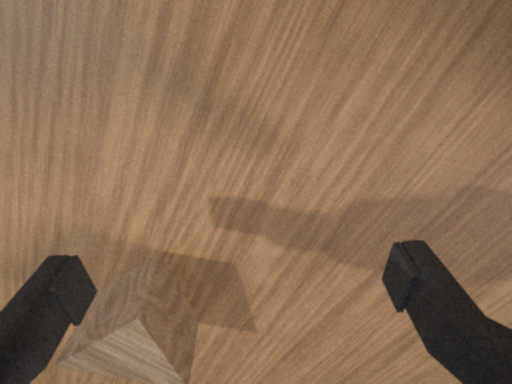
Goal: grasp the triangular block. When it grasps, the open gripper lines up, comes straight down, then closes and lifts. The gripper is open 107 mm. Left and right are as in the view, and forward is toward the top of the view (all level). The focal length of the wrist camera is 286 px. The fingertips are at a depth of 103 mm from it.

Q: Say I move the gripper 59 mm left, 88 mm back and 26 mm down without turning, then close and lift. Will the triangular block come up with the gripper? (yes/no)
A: yes

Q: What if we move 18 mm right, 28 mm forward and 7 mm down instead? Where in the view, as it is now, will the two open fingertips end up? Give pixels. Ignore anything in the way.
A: (127, 196) and (455, 182)
